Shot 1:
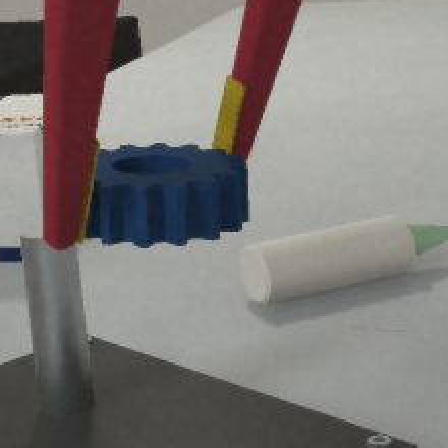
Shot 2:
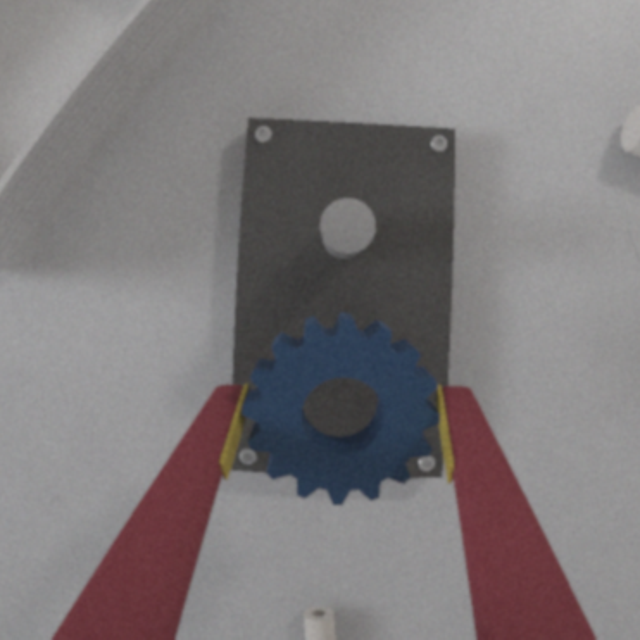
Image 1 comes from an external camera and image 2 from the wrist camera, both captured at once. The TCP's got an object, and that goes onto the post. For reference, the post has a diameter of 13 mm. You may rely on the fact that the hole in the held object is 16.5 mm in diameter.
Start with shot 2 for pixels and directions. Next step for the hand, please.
Swing the object's back end 2° left and 3° up in the image, pivoting on its leading end. Move the object 2.0 mm right and 39.6 mm up in the image. Then push it straight on.
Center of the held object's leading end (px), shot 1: (153,220)
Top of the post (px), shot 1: (47,230)
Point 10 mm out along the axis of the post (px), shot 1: (42,188)
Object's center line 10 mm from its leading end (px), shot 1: (151,173)
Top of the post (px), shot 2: (347,225)
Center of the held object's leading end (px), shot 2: (339,401)
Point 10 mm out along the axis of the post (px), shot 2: (349,221)
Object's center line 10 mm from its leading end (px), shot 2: (342,414)
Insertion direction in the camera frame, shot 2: [-0.05, 0.16, 0.98]
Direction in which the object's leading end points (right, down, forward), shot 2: [-0.09, 0.11, 0.99]
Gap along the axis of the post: 8.4 mm
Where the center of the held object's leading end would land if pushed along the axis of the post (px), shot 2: (339,393)
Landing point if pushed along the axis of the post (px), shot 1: (157,259)
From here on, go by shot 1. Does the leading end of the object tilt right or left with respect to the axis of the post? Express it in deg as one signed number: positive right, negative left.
-4
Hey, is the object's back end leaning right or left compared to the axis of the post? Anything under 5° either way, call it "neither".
neither
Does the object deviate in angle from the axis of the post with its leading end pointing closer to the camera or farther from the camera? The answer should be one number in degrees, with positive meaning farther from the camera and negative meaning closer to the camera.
+1
